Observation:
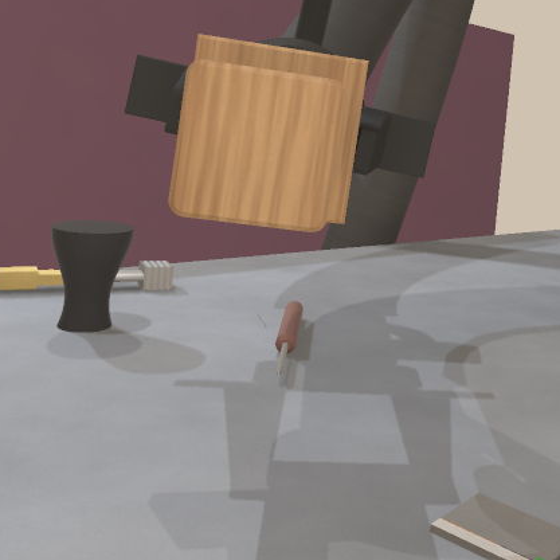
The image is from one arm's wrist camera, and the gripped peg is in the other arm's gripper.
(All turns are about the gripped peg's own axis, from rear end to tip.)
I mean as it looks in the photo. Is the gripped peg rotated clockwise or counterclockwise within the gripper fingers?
counterclockwise
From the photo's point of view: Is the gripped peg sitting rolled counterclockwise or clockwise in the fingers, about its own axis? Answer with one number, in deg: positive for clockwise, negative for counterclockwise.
-4
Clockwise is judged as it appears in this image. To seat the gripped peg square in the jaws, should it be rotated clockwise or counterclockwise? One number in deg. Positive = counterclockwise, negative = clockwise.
-4
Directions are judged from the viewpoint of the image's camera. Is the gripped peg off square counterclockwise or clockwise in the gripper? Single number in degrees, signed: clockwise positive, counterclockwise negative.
-4
